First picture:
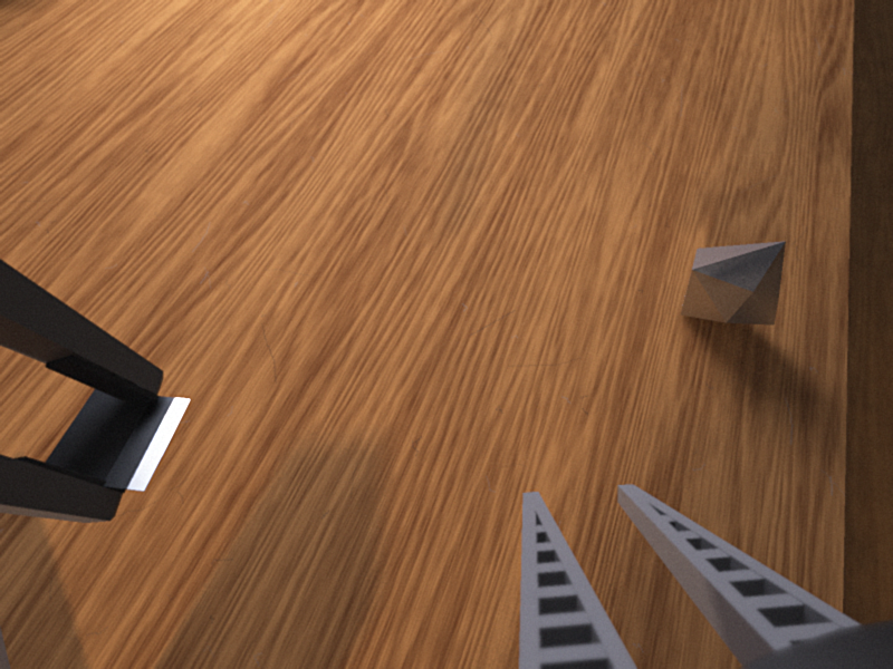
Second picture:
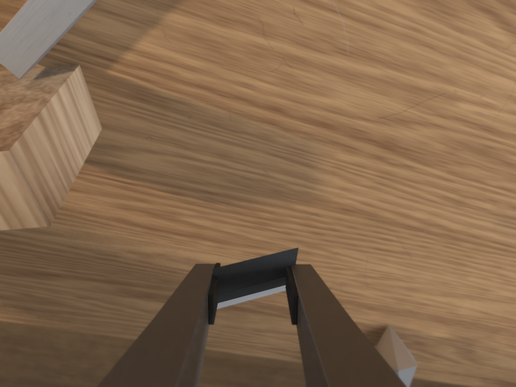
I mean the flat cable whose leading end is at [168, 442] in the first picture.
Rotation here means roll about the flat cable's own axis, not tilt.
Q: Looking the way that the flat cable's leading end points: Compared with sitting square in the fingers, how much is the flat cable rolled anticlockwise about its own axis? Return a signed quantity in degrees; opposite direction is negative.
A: 17
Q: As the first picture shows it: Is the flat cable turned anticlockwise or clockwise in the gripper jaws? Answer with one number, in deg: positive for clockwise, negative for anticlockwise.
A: 17
